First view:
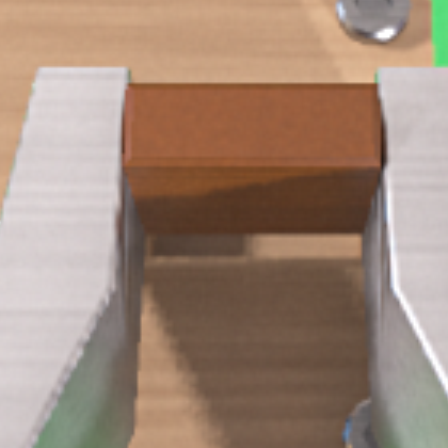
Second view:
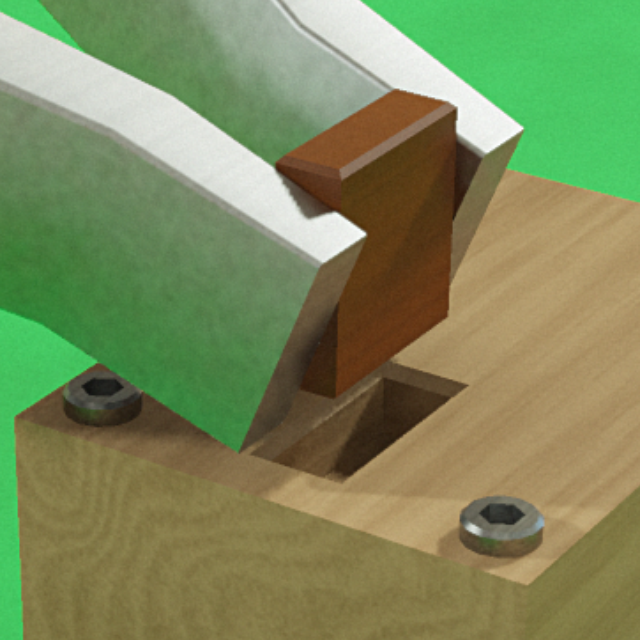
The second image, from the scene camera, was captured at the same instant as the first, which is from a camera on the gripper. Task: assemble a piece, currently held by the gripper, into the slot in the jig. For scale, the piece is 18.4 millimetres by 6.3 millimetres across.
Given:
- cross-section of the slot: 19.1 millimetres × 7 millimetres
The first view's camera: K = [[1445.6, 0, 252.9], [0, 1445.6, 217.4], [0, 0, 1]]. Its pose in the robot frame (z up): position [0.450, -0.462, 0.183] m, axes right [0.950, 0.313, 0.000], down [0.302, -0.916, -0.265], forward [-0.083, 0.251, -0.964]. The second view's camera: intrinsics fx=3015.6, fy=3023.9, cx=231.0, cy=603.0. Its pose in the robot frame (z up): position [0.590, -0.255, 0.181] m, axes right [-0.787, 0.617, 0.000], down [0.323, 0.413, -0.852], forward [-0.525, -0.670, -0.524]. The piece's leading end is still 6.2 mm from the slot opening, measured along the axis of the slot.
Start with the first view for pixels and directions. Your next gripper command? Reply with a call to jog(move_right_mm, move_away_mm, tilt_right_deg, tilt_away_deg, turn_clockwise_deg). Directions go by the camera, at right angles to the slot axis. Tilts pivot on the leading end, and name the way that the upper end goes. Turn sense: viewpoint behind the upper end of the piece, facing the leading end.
jog(0.2, 0.3, 0, 0, 0)
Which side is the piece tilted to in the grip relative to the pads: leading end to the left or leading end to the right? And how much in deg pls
0°
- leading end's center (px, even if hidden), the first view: (254, 201)
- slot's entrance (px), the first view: (256, 217)
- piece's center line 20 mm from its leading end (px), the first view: (252, 124)
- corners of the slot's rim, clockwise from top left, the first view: (150, 179), (362, 179), (364, 255), (148, 255)
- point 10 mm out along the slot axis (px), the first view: (256, 184)
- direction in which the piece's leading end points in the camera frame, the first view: [0.01, 0.27, 0.96]
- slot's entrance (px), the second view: (361, 418)
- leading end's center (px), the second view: (361, 353)
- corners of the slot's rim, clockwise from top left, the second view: (266, 452), (384, 366), (452, 386), (337, 475)
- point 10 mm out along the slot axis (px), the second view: (364, 314)
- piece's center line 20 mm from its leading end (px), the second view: (368, 133)
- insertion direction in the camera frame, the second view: [0.00, 0.85, 0.52]
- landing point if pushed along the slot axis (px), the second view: (359, 417)
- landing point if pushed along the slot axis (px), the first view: (254, 220)
